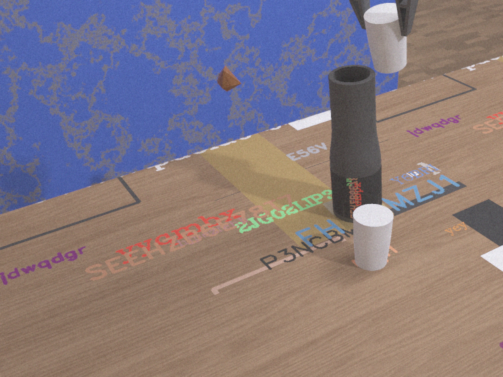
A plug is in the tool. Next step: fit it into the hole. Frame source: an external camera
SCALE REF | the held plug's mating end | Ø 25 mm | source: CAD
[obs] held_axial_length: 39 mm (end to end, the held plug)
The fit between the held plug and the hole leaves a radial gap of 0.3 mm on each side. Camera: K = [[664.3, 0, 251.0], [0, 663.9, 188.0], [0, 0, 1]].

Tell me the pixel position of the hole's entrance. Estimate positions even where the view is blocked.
(351, 74)
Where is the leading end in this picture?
(390, 64)
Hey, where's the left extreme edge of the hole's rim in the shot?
(332, 75)
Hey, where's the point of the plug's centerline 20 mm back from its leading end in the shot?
(387, 38)
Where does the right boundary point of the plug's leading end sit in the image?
(406, 62)
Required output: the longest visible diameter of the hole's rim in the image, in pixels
38
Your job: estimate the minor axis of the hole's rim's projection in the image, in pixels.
16
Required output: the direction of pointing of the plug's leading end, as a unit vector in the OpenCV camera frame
[0.23, 0.73, 0.64]
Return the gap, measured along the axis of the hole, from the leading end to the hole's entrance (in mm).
2.0
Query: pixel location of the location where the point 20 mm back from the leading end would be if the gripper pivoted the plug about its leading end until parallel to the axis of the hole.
(389, 36)
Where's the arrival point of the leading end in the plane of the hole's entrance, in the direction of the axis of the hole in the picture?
(390, 66)
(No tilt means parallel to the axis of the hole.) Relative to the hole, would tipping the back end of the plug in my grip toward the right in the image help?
Yes
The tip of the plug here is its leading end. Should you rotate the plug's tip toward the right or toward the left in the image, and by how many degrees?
Toward the left, 5°
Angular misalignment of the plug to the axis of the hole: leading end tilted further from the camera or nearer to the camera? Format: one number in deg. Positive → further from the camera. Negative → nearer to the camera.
8
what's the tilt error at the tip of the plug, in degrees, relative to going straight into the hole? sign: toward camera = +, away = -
-8°
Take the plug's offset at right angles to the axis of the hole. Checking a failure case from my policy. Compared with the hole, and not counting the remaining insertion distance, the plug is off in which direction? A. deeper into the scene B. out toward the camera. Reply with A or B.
A
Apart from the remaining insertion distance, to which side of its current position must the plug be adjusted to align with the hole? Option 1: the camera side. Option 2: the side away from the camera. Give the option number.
1
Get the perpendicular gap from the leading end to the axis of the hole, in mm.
27.4
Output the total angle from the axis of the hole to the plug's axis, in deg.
10
